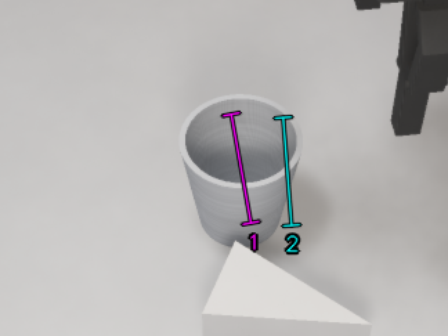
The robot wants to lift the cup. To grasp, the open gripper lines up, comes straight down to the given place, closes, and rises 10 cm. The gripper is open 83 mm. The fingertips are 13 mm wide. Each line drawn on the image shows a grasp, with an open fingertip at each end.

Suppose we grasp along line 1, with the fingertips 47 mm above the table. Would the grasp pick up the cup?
Yes
